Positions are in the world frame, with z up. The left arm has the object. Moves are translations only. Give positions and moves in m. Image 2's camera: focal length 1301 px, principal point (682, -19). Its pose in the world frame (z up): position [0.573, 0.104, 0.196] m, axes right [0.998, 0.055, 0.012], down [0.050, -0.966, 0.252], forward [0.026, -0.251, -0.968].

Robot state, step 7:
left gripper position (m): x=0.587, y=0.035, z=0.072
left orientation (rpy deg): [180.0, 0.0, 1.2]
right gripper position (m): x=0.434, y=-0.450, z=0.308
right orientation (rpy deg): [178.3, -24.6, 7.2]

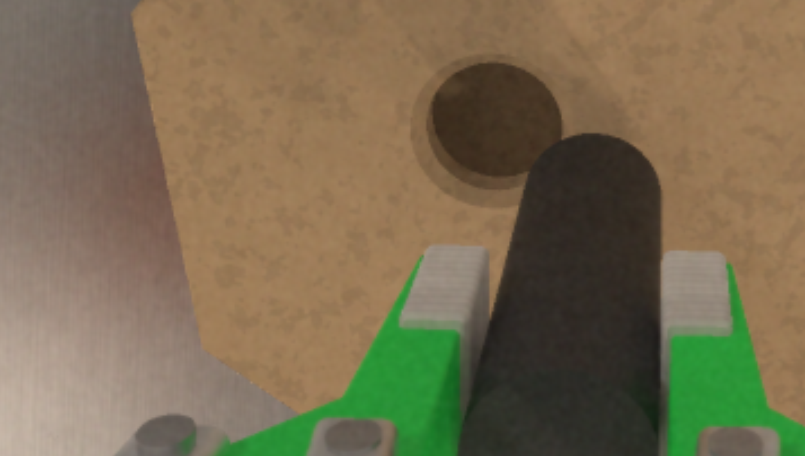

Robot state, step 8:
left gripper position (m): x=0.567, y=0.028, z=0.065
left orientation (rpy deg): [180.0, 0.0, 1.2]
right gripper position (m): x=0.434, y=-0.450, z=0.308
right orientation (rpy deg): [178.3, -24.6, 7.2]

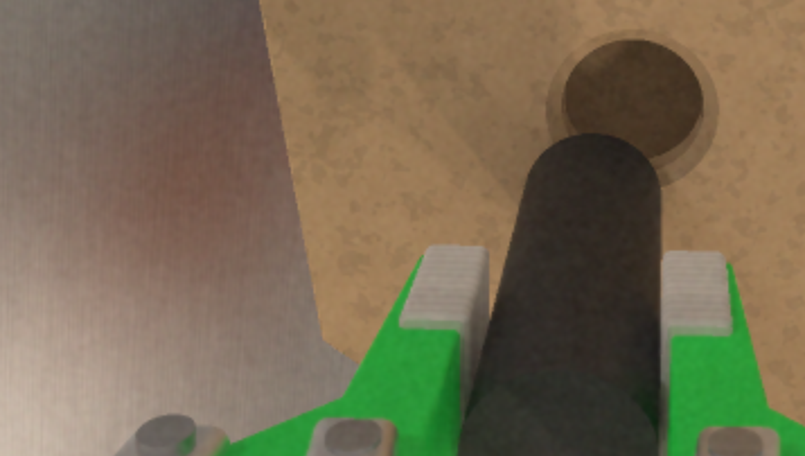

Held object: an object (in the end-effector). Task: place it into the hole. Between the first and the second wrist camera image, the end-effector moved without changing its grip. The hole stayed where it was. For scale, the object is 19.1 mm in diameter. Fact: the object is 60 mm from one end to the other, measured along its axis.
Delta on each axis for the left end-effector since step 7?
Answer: x=-0.020, y=-0.007, z=-0.007
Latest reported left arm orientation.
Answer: [180.0, 0.0, 1.2]
